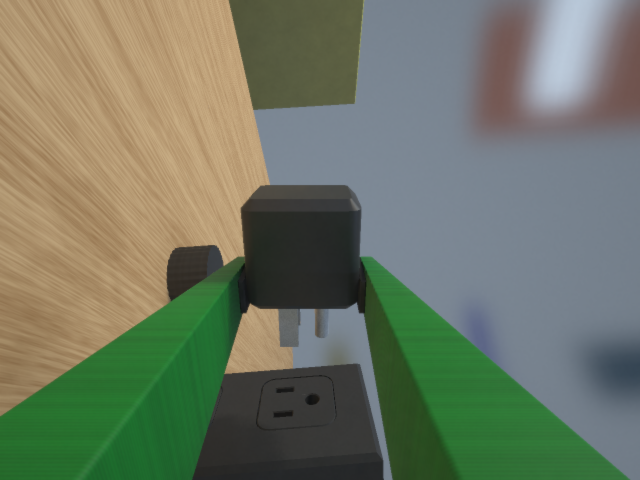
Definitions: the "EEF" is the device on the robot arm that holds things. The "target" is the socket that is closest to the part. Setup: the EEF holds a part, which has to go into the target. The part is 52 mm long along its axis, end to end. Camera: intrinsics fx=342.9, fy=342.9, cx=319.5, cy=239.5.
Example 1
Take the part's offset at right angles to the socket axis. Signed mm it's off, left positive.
-5.3 mm

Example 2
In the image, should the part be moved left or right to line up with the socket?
Left

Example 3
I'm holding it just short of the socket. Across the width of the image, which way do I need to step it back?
To the left.

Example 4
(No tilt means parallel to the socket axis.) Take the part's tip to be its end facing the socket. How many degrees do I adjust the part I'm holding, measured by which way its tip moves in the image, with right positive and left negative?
3°

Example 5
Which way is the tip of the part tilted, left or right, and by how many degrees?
Left, 3 degrees

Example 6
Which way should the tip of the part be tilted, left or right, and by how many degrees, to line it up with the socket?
Right, 3 degrees

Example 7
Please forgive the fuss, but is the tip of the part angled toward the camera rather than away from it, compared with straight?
No

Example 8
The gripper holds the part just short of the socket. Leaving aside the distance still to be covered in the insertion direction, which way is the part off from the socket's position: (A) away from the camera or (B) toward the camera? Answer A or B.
B
